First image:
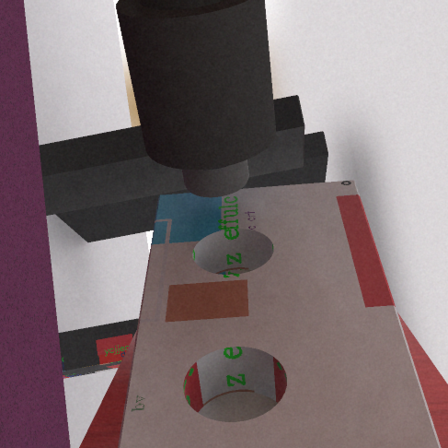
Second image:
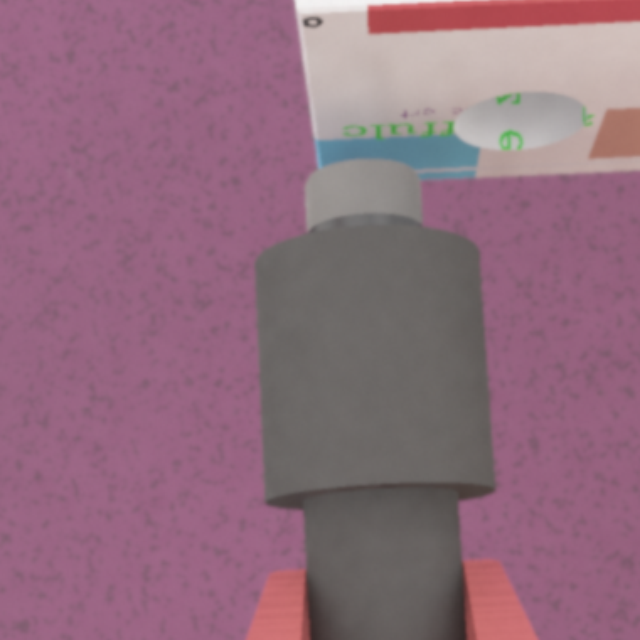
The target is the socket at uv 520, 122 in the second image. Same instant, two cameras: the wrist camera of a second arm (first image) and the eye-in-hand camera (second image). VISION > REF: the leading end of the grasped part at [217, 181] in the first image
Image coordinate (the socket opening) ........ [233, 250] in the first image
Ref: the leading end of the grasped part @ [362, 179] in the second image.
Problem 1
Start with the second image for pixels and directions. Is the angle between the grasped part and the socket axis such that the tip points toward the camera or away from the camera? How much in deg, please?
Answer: toward, 2°

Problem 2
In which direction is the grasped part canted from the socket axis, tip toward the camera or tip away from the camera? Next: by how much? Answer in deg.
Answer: toward, 2°

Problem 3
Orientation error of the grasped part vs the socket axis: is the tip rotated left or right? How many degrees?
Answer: left, 1°

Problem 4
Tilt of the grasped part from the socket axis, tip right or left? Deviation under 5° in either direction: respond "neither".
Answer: neither

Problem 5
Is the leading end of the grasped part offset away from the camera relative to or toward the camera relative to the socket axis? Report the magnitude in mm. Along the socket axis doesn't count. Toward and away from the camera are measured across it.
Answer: away, 1.0 mm
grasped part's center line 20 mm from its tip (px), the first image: [193, 23]
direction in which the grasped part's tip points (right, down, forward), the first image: [0.11, 0.81, 0.58]
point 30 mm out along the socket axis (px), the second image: [547, 541]
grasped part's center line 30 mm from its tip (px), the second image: [385, 596]
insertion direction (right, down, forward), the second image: [-0.04, -0.98, 0.17]
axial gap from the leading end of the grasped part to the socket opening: 3.1 mm
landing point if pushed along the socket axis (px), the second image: [360, 139]
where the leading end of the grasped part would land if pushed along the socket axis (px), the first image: [219, 202]

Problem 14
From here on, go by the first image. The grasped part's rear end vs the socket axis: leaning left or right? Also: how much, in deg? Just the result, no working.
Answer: left, 2°

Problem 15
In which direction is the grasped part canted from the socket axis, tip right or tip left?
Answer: right
